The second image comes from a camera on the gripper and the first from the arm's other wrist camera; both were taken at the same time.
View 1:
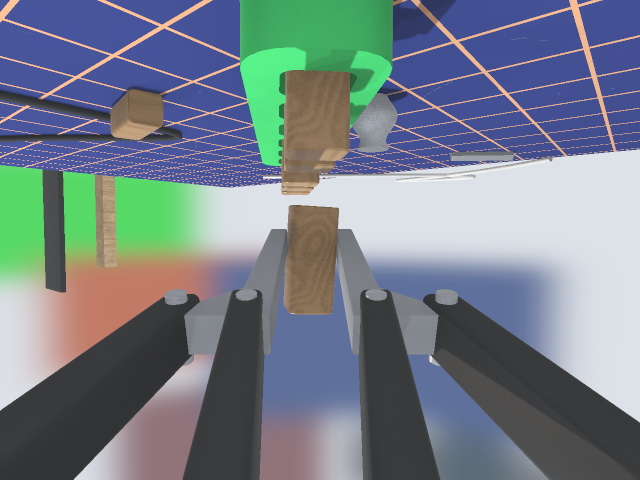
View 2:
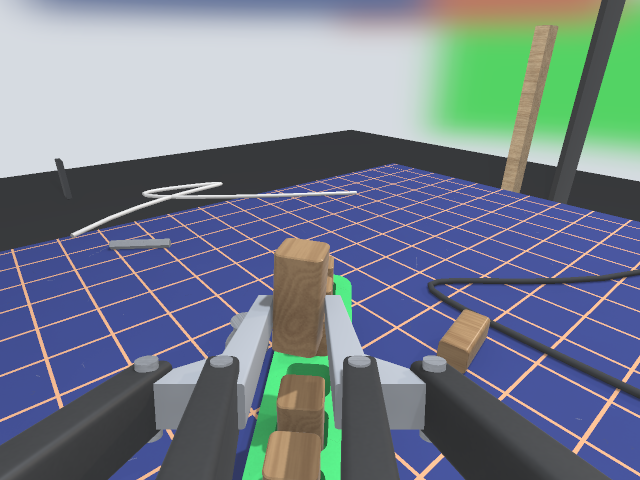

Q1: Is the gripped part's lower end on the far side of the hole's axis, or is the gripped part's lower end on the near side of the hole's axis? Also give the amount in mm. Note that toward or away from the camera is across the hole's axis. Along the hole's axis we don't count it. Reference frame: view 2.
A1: 12.2 mm to the near side

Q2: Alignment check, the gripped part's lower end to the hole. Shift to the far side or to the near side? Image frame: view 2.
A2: far side

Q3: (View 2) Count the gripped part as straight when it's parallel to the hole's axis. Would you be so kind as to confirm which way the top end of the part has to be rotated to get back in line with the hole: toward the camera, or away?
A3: Toward

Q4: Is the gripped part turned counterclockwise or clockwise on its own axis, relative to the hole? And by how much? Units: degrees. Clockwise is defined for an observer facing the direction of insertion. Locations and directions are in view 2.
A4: 8 degrees clockwise

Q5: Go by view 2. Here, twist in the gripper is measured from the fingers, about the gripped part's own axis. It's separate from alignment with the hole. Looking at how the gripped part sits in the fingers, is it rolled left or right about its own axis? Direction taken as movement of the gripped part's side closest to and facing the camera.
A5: left

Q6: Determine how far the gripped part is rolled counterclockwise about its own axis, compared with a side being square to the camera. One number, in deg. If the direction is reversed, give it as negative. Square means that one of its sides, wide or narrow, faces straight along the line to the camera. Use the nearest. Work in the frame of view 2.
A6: -13

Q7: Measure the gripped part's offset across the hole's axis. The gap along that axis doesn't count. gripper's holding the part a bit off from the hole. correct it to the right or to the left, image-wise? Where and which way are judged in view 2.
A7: to the right

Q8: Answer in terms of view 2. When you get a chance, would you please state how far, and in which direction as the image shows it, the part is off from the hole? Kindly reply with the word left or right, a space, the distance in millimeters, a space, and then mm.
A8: left 3.8 mm

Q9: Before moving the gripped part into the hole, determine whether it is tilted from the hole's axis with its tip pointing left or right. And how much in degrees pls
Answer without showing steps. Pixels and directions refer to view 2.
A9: 3 degrees left
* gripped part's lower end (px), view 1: [313, 206]
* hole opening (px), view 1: [304, 130]
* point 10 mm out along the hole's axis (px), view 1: [303, 157]
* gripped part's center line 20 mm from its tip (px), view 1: [309, 262]
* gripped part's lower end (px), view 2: [297, 342]
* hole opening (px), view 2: [308, 379]
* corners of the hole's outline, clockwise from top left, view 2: [288, 362], [331, 365], [329, 398], [281, 395]
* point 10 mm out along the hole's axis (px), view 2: [308, 360]
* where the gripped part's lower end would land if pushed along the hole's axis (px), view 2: [298, 402]
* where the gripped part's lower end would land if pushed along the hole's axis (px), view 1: [313, 122]
